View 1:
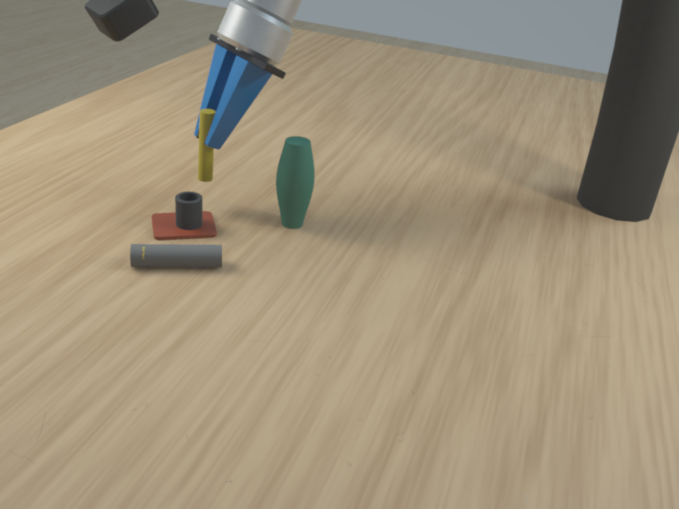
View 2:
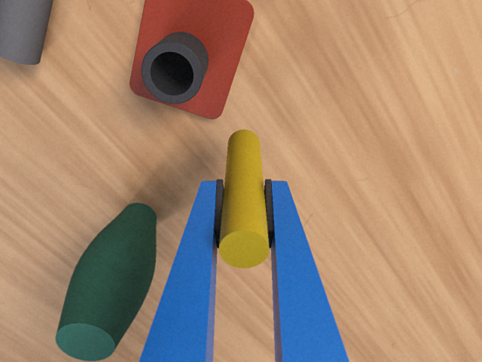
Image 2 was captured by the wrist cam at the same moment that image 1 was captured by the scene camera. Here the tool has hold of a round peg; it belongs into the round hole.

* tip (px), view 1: (205, 179)
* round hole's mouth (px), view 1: (188, 196)
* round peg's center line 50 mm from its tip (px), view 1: (207, 126)
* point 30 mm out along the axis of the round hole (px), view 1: (188, 164)
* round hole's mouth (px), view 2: (172, 74)
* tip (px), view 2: (244, 144)
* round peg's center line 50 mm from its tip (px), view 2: (244, 217)
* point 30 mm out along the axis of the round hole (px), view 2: (155, 97)
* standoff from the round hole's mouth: 0.4 mm
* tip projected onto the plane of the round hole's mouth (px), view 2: (244, 144)
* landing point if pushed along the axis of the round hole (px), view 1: (205, 179)
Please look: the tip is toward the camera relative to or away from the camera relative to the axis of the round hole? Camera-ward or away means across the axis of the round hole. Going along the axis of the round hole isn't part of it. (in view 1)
away
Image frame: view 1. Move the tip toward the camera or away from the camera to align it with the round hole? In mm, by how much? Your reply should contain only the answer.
toward, 37.0 mm
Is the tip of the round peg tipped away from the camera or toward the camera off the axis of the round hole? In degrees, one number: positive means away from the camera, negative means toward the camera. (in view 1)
-1
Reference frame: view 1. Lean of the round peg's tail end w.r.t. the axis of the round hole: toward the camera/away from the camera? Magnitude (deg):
away, 1°
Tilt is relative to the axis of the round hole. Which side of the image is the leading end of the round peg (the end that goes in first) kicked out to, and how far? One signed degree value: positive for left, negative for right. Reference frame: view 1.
2°
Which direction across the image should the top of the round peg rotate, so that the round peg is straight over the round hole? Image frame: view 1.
Left
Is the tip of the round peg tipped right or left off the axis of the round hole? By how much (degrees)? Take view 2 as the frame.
left, 1°
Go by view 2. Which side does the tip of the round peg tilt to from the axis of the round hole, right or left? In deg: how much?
left, 1°
